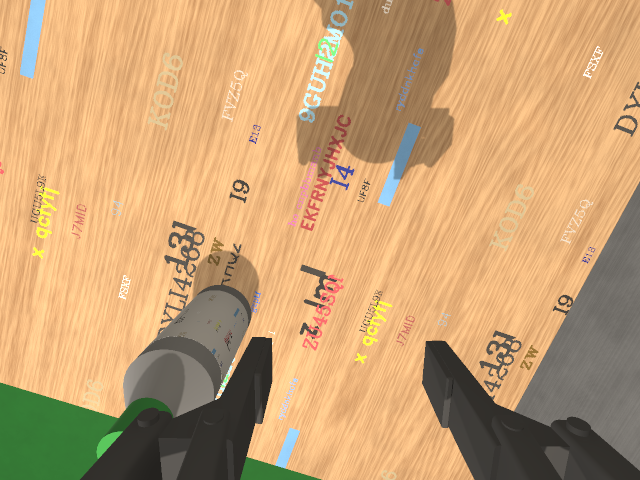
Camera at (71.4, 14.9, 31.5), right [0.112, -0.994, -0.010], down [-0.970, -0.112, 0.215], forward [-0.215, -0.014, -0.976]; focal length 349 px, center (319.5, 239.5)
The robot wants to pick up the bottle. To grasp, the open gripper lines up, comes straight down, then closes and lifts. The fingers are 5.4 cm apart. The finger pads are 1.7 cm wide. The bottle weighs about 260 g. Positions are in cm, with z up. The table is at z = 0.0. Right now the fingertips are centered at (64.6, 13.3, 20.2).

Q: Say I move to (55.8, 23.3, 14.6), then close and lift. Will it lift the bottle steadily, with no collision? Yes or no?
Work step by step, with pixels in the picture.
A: Open fingertips: (96, 425) and (192, 427)
Their height above the table: 14.6 cm
Way in: clear.
The fingers overlap it by 2.2 cm from their tips.
Width at the pads: 2.8 cm
Once gripped, the pads press on it head-on.
Weight: about 260 g
Center of mass: (195, 351), 0.3 cm horizontally from the middle of where it's gripped
The pads can hold that.
Answer: Yes
